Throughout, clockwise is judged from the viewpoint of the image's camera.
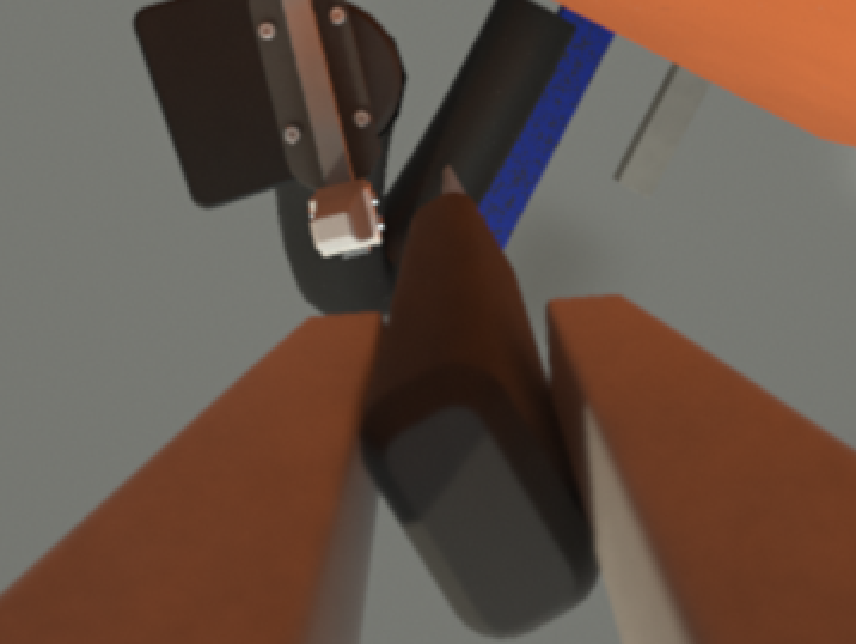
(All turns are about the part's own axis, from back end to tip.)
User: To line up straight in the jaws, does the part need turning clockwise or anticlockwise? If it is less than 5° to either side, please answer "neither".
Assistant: clockwise
